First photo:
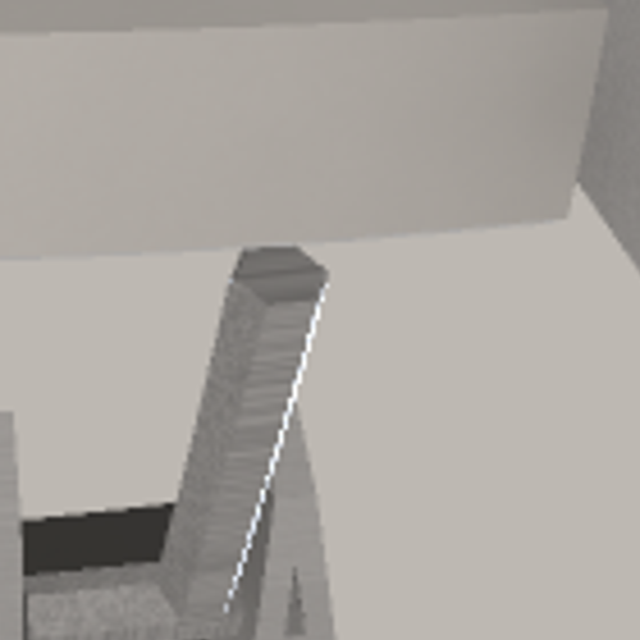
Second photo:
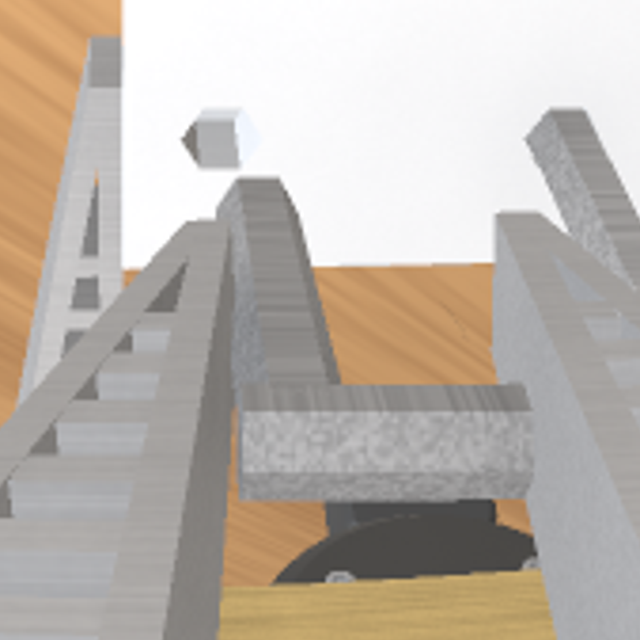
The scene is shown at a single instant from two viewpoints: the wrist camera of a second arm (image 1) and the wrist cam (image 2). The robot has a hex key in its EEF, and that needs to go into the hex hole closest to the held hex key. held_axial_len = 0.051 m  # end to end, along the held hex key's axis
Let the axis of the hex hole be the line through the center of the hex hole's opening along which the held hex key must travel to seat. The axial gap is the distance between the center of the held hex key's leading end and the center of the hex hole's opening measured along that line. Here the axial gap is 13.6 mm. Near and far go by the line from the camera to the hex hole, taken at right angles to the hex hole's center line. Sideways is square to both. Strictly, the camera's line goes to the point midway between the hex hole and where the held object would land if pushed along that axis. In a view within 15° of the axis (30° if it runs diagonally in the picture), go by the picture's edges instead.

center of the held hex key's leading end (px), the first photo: (280, 274)
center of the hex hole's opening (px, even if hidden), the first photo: (336, 120)
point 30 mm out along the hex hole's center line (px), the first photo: (281, 443)
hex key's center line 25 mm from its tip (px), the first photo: (229, 466)
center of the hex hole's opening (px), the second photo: (222, 140)
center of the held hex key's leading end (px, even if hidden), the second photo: (256, 209)
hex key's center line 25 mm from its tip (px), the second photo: (274, 312)
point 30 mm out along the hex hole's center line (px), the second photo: (245, 319)
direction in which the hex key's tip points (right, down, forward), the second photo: [-0.11, -0.27, 0.96]
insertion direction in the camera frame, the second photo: [-0.13, -0.51, 0.85]
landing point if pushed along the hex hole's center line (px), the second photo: (245, 135)
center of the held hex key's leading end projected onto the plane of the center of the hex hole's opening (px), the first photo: (303, 118)

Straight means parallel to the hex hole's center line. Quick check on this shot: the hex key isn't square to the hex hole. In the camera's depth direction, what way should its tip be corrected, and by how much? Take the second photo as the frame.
Toward the camera, 15.5°

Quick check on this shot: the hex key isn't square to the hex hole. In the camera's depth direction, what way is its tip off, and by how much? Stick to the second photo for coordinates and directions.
Away from the camera, 15.5°
